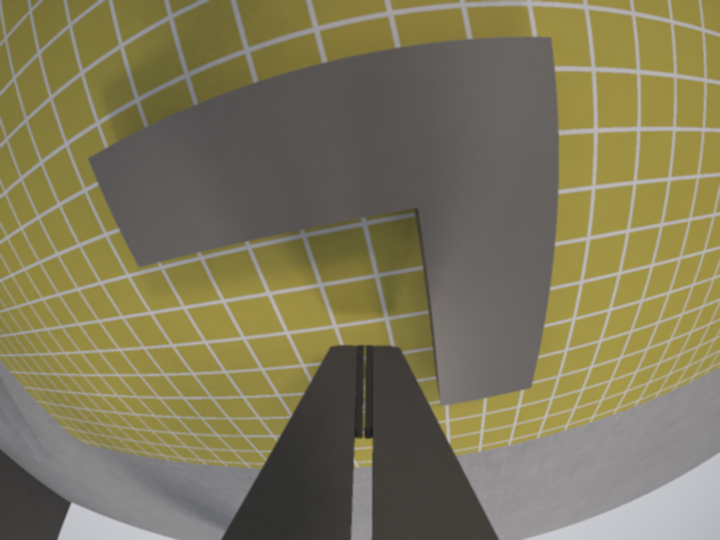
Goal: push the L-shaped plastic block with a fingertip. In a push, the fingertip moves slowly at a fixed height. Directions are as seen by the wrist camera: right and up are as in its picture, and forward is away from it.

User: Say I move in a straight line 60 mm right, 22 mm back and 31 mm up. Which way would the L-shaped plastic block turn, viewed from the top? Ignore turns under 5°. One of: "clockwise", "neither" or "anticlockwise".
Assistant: anticlockwise

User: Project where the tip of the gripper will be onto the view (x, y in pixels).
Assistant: [625, 223]

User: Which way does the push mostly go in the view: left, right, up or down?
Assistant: right
